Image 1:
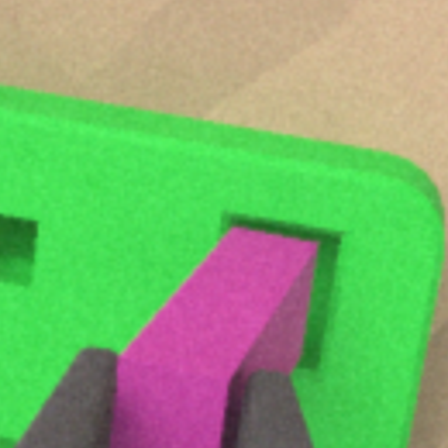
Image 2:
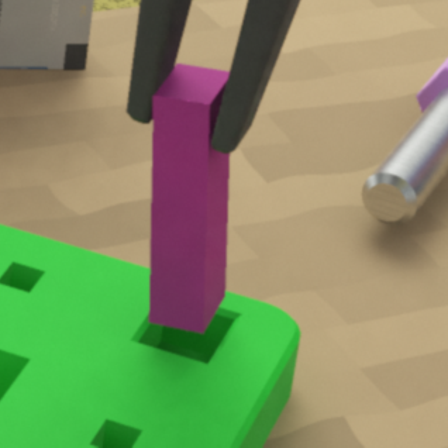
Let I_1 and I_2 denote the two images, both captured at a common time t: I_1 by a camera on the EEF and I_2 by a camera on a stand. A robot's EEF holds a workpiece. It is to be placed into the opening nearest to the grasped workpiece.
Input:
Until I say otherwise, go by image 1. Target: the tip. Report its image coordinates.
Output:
(267, 291)

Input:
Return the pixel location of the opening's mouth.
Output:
(273, 297)

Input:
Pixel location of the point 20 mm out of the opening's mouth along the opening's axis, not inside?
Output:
(259, 344)

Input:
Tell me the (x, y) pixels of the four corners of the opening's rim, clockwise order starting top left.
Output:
(229, 219), (341, 239), (317, 373), (208, 354)

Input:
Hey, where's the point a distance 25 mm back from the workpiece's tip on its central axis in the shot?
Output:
(227, 349)

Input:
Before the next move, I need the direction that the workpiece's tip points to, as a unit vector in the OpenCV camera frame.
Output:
[0.21, -0.26, 0.94]

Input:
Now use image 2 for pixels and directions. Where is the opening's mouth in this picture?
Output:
(187, 327)

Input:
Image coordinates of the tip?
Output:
(187, 309)

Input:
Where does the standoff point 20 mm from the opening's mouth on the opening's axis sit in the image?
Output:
(198, 249)

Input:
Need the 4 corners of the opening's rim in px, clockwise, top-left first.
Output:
(167, 294), (236, 315), (207, 360), (137, 339)

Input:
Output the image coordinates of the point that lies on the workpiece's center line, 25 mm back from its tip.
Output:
(190, 209)

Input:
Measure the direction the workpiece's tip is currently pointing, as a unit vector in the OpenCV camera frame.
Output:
[0.03, 0.93, 0.37]

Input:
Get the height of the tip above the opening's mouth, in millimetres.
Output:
3.3

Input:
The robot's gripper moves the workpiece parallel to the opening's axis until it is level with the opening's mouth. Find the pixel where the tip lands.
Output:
(185, 321)

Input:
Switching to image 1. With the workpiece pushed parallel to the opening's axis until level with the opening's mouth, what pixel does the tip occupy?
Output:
(269, 284)

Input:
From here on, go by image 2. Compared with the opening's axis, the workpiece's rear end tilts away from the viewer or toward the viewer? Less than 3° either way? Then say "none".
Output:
none

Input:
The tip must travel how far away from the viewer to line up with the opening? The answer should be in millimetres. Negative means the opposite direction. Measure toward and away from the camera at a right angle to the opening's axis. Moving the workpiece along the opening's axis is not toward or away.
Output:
-2.0

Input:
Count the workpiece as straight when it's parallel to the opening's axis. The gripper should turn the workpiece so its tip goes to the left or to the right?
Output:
So the tip goes to the left.
